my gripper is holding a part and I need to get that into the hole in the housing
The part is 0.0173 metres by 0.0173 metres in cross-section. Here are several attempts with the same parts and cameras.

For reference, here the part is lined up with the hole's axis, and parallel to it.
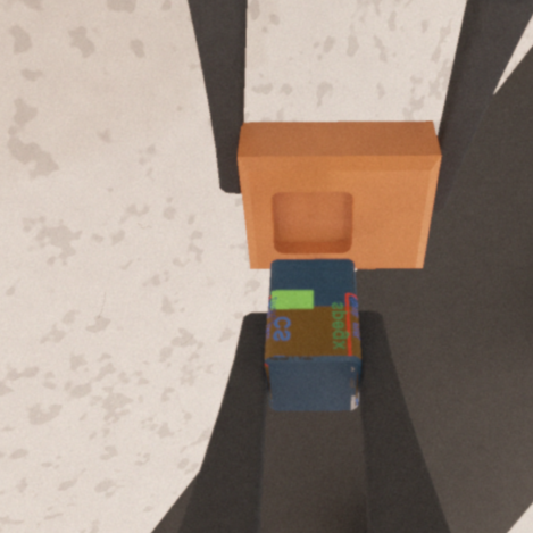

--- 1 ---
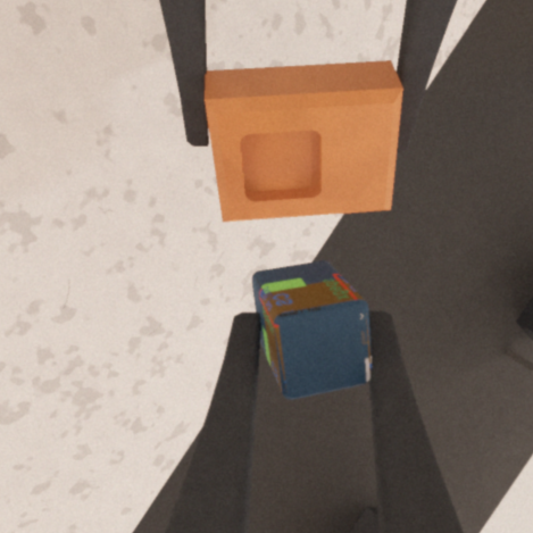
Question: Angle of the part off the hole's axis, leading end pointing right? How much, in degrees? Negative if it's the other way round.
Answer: -10
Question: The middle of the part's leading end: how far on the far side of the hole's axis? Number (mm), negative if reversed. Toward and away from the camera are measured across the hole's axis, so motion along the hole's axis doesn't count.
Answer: 12.1
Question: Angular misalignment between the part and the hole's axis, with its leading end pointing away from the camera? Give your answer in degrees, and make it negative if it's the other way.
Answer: 24
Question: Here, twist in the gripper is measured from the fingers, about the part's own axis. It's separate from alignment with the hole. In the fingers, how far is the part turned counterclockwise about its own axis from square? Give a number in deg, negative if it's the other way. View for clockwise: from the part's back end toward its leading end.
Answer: 5

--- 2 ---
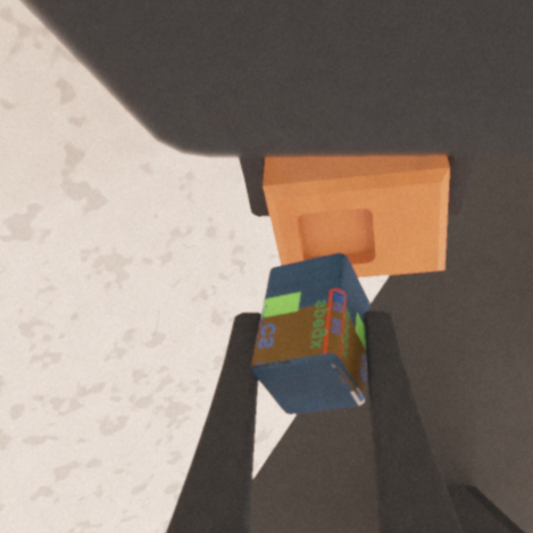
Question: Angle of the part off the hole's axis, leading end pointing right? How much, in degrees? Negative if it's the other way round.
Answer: 6
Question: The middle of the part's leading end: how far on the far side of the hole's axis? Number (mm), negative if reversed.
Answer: -11.8
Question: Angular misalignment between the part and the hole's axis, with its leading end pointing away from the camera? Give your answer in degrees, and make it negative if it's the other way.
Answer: -1
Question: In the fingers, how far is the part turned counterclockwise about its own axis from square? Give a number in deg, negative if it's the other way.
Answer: 22

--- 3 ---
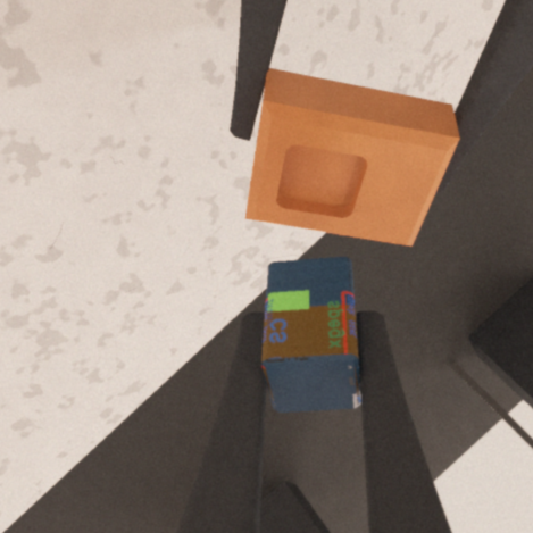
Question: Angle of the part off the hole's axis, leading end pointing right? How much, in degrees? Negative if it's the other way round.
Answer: -1
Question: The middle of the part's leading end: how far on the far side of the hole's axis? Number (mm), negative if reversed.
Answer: 5.5
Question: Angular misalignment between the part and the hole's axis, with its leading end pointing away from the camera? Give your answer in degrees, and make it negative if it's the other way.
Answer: 2
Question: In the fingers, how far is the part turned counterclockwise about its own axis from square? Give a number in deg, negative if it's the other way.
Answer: 5

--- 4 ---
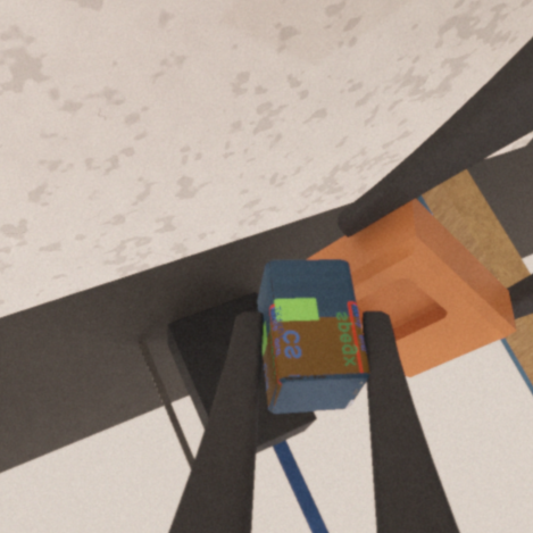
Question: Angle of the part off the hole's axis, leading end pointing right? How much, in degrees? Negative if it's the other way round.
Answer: -9
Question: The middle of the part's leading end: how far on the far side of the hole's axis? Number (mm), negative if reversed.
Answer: -21.7
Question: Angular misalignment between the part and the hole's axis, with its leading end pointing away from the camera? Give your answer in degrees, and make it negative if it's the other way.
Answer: -11
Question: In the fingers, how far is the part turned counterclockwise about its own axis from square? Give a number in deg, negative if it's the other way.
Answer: -11

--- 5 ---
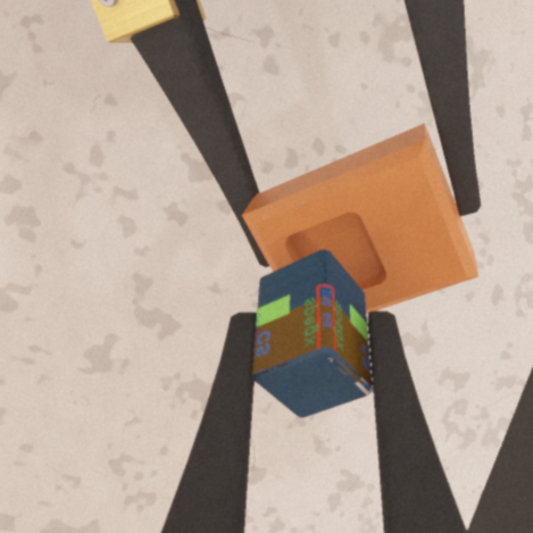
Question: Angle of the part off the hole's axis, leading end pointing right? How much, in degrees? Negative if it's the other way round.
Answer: -12
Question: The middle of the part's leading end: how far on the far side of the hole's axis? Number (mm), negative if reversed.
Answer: 1.3
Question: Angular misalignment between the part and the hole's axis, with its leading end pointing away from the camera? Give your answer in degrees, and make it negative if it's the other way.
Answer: -16
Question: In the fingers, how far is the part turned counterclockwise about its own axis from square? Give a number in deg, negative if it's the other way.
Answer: 32

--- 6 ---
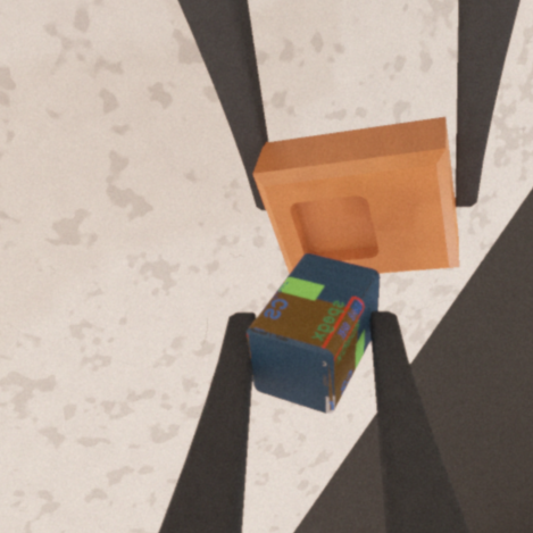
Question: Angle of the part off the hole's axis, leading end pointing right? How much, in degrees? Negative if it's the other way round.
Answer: 16
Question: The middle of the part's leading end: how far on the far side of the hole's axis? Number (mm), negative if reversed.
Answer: -2.6
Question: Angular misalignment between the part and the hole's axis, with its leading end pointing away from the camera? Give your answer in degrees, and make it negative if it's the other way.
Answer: 3
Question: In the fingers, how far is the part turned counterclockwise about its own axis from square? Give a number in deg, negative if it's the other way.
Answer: 1
